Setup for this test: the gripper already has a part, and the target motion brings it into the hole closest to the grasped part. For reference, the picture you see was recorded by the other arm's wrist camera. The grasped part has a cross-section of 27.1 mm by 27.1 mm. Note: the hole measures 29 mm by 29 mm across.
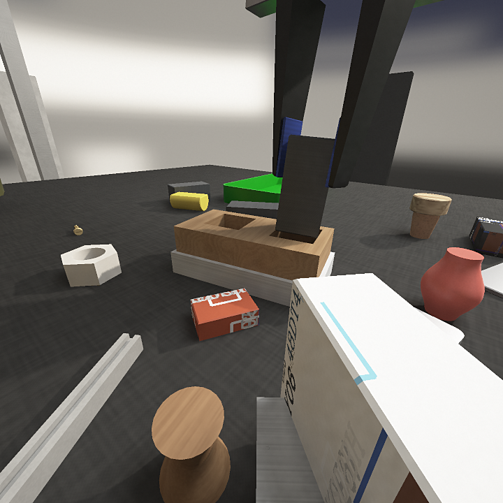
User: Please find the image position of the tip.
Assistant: x=298, y=229
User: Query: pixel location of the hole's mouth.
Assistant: x=296, y=232
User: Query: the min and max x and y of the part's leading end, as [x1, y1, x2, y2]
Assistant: [276, 221, 317, 238]
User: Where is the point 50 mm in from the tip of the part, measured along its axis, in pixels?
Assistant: x=312, y=150
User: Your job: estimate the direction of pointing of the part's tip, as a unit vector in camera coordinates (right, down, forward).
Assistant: [-0.10, 0.92, 0.38]
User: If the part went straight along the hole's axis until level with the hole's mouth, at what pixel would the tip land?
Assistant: x=297, y=231
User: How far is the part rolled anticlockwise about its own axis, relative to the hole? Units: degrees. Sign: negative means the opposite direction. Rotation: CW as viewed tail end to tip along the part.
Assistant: 9
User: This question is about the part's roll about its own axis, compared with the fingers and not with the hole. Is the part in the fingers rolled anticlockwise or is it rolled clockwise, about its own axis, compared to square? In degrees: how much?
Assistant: Anticlockwise, 30°
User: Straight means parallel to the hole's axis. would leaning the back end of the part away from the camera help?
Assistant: no
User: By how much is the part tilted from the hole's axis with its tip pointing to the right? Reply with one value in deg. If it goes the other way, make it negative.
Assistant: -4
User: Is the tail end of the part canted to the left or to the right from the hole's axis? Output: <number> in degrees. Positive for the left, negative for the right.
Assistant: -4
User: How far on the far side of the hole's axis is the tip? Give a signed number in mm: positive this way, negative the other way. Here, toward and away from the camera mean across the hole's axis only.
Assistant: 2.1
